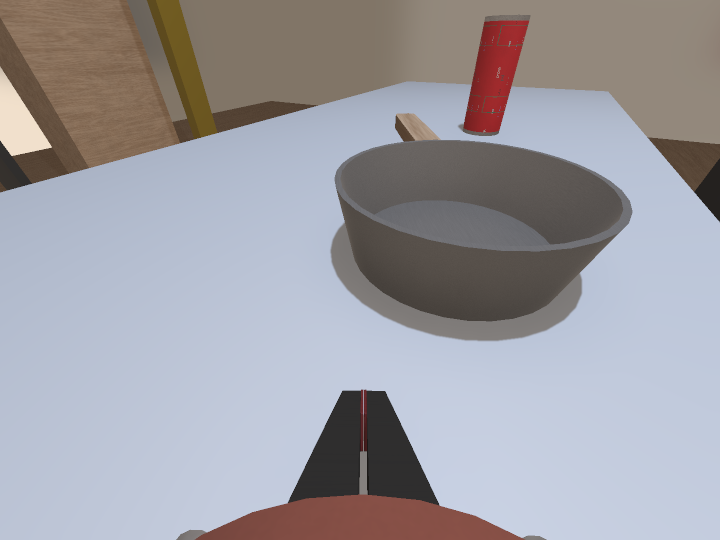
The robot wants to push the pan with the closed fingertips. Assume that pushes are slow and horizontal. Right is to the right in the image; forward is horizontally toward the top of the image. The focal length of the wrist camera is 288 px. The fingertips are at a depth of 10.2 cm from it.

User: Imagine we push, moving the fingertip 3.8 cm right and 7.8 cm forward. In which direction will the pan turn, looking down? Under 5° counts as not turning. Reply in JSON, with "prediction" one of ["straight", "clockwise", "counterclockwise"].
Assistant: {"prediction": "straight"}

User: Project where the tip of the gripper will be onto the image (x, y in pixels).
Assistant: (429, 268)

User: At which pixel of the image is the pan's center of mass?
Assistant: (451, 217)

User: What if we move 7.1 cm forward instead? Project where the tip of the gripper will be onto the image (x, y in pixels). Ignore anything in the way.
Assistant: (362, 276)
